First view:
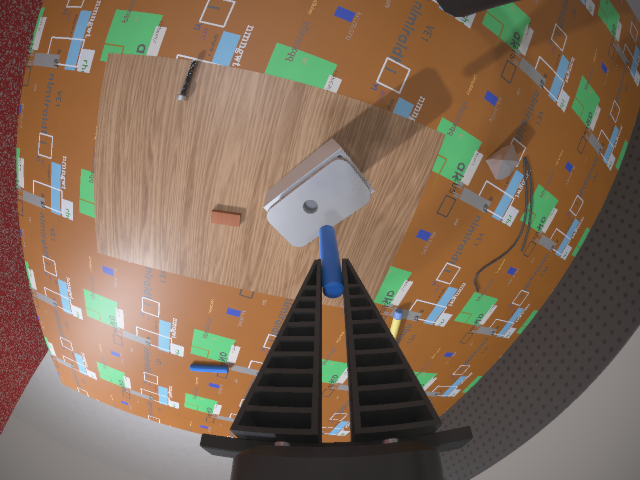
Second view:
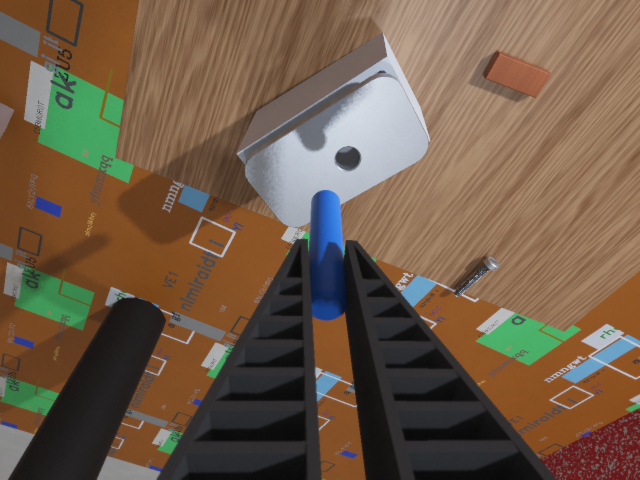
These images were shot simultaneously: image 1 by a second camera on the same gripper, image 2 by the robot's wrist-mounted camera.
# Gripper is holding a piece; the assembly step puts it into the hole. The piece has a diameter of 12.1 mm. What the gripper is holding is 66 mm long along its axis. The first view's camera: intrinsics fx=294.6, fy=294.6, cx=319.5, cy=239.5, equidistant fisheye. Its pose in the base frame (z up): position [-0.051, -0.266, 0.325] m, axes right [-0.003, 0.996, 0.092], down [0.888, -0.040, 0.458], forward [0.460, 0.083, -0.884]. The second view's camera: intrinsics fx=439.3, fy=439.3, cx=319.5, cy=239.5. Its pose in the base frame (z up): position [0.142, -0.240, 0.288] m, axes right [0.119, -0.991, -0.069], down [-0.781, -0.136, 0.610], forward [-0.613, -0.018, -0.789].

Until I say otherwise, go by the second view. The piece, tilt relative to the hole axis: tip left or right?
right
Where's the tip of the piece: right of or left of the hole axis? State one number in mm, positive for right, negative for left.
-13.3
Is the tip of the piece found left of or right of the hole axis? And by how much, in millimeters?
left, 13.3 mm
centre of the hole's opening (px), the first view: [310, 207]
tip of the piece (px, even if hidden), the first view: [326, 231]
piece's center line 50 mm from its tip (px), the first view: [331, 274]
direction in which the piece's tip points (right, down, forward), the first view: [-0.04, -0.53, 0.85]
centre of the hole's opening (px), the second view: [347, 159]
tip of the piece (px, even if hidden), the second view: [325, 201]
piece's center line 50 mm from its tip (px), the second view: [326, 275]
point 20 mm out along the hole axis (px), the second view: [352, 176]
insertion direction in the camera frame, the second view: [-0.04, -0.55, 0.83]
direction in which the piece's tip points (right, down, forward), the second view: [0.01, -0.56, 0.83]
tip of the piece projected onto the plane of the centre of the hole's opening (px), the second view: [320, 159]
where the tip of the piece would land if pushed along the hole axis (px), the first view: [326, 205]
